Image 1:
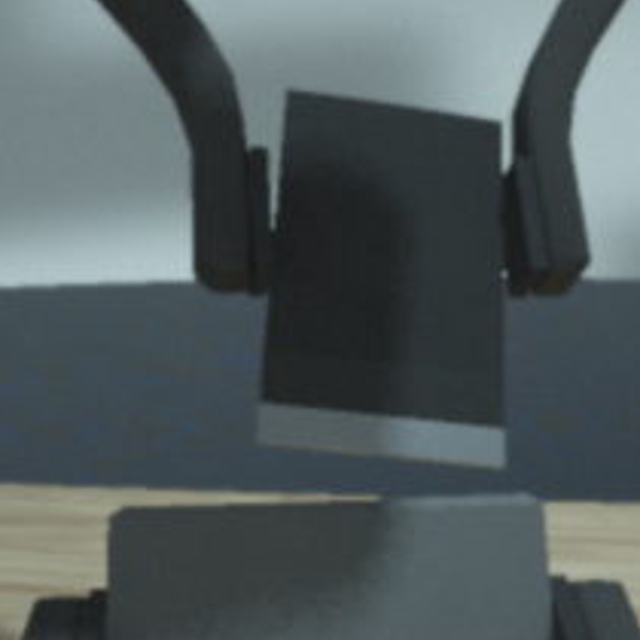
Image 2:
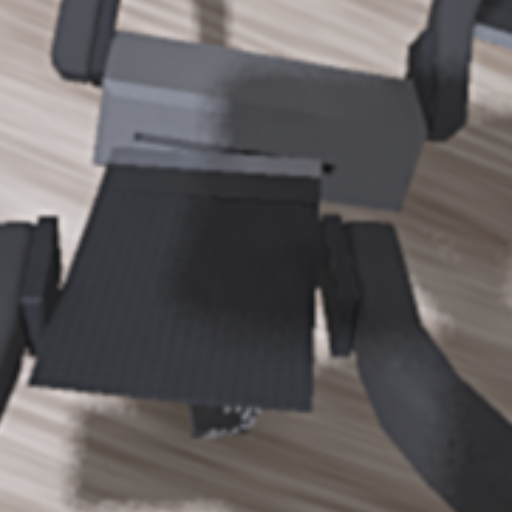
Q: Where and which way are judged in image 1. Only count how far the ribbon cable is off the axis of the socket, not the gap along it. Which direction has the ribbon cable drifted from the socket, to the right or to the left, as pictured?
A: It has drifted to the right.
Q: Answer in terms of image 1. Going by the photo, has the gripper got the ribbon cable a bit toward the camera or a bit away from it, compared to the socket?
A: A bit toward the camera, 2.8 mm.
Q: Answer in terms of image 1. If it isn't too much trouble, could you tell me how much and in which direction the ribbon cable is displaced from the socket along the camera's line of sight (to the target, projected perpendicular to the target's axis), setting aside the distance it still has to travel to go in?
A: 2.8 mm toward the camera
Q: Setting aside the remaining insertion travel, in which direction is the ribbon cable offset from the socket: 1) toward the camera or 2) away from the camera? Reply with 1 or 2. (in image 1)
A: 1
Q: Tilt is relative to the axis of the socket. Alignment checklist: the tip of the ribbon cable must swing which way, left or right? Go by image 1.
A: right
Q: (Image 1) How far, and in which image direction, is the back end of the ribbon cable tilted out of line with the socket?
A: 5° to the right
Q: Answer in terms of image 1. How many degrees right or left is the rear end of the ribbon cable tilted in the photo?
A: 5° right.
